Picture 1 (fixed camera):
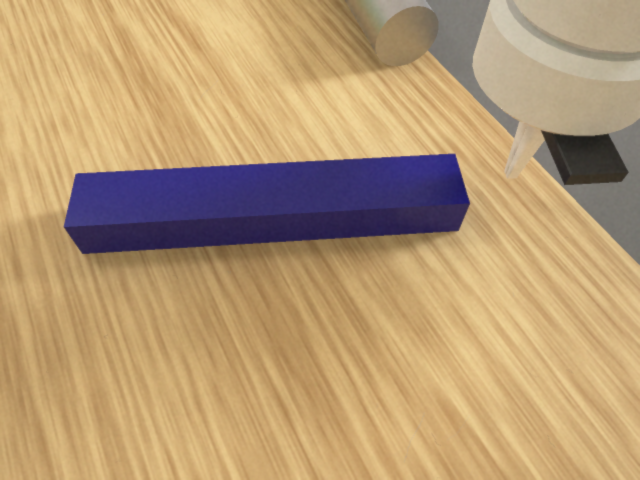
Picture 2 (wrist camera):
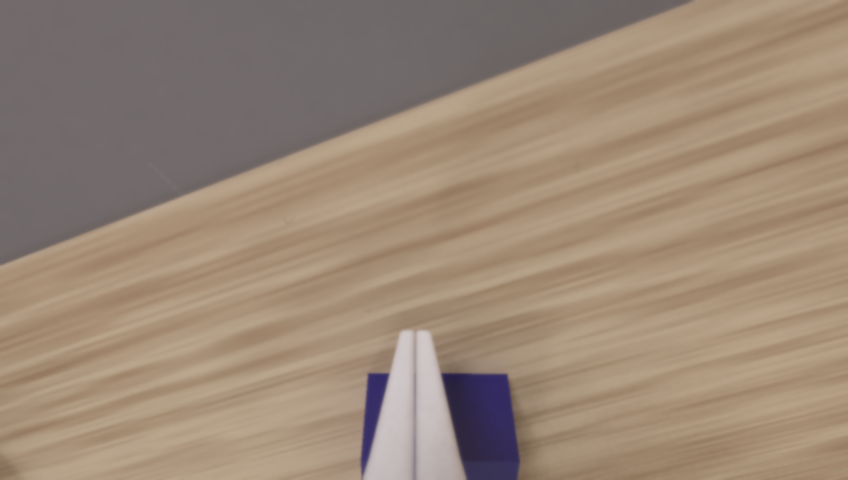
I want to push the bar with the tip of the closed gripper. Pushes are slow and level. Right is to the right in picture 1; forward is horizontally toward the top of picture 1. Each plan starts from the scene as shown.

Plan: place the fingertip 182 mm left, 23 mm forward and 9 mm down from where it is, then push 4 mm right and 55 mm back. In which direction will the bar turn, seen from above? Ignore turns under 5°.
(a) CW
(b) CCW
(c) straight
b

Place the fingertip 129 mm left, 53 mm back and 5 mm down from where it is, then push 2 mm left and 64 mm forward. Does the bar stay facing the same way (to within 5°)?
No

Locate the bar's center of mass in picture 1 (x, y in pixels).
[271, 202]
